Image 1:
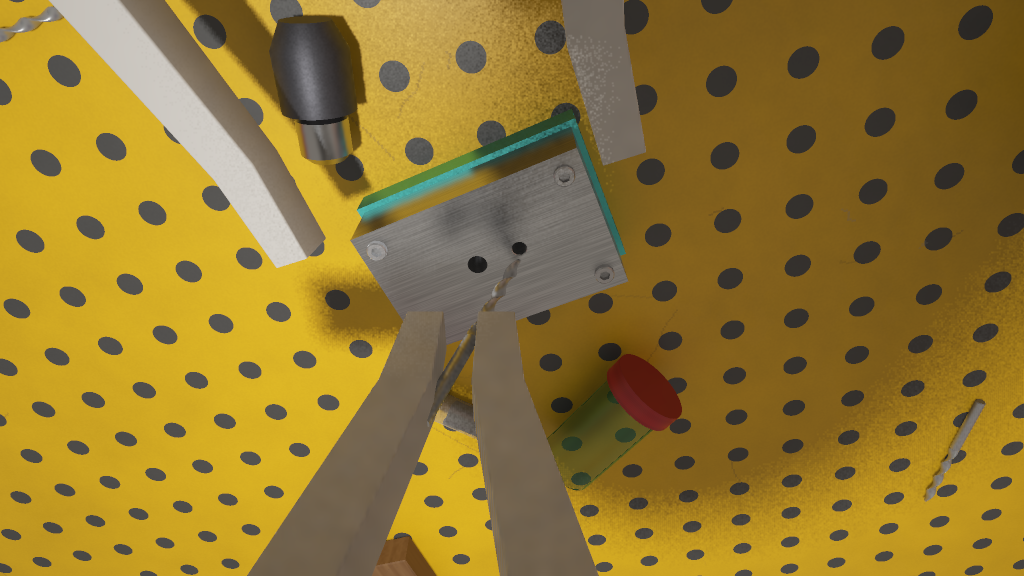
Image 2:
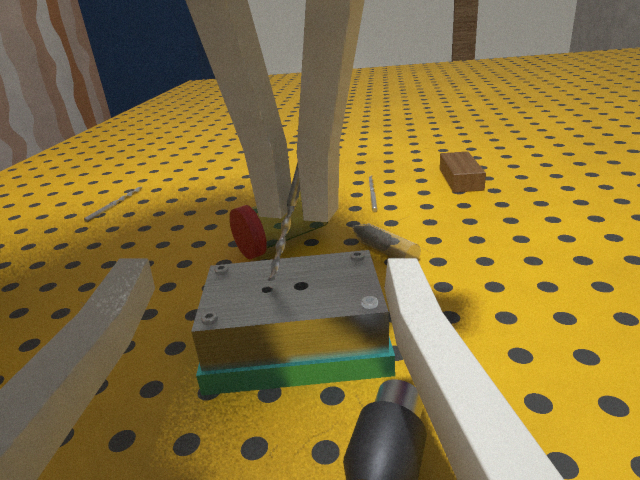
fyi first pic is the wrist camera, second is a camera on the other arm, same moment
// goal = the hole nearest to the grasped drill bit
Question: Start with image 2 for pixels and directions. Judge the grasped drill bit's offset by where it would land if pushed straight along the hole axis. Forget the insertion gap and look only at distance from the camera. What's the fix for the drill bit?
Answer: Move it toward the camera.
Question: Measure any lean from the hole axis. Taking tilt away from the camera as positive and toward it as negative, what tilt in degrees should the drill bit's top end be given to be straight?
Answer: +5°
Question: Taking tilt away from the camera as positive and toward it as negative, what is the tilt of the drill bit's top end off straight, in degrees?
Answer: -5°
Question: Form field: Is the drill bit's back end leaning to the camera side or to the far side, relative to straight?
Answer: The back end leans 5° to the camera side.
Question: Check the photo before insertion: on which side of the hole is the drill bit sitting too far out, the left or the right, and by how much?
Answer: The right, 2.1 mm
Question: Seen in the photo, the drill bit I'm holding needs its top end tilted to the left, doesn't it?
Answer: Yes
